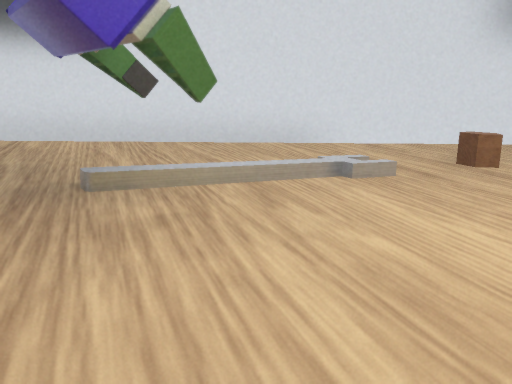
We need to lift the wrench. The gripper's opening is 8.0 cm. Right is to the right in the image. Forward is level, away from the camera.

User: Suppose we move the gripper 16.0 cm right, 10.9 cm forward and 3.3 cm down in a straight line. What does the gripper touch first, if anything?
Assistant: Nothing
